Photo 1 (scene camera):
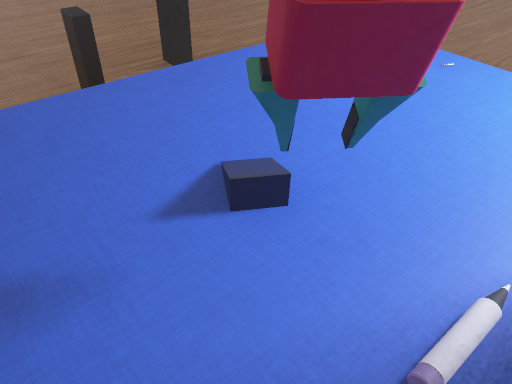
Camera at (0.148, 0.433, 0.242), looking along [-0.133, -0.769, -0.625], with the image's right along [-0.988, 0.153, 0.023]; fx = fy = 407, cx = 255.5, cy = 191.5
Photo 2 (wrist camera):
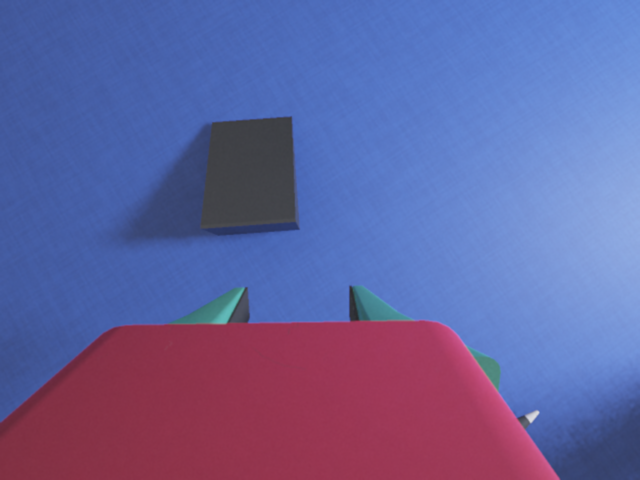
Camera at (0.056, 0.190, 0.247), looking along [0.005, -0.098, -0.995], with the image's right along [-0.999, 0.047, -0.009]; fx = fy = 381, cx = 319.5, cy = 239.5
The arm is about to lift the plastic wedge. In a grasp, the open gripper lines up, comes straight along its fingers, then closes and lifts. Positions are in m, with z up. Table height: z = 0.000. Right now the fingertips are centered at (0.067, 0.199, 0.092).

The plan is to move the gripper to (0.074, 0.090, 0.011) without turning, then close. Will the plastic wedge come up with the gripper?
No

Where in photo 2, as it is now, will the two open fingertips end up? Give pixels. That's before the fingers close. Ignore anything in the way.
(257, 122) and (319, 121)

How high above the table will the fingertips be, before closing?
0.011 m
